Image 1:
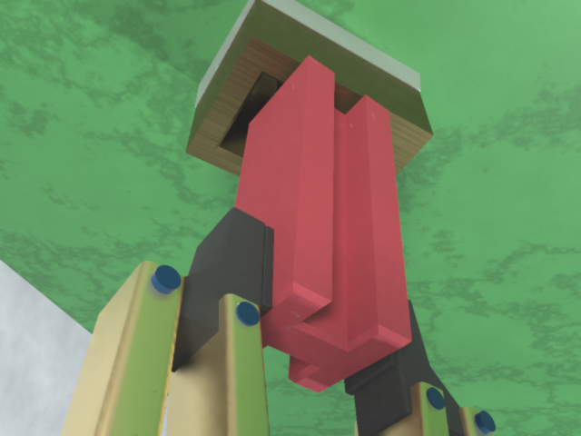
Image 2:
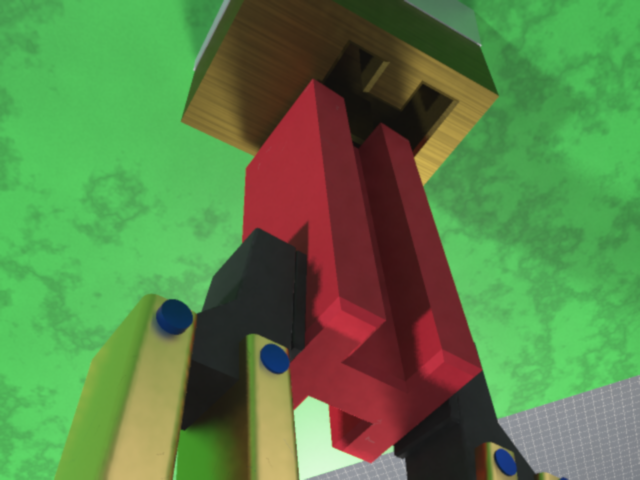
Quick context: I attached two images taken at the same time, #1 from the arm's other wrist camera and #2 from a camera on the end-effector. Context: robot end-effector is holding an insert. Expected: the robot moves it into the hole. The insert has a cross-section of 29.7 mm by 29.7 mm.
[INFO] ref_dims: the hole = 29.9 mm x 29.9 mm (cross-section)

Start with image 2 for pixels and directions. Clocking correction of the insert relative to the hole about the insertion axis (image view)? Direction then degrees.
CCW 6 deg

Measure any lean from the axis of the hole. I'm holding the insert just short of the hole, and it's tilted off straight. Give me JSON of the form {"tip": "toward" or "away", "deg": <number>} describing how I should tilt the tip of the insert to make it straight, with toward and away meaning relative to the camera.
{"tip": "toward", "deg": 4}

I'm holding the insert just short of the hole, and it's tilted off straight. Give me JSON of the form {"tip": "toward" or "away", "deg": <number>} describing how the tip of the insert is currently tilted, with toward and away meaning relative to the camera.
{"tip": "away", "deg": 4}

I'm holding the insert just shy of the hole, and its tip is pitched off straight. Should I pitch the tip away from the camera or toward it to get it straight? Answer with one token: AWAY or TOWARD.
TOWARD

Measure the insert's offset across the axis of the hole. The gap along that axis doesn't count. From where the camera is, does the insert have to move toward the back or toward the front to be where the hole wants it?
front

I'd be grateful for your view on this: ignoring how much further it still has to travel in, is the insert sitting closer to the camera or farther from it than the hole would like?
farther

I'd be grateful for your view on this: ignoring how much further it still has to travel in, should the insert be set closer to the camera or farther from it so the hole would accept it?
closer

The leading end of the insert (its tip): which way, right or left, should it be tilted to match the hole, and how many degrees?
Right, 4°

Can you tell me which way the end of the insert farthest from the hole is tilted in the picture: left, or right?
Right

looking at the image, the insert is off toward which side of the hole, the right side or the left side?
the left side

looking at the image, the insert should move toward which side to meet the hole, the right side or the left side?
the right side

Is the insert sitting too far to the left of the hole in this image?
Yes
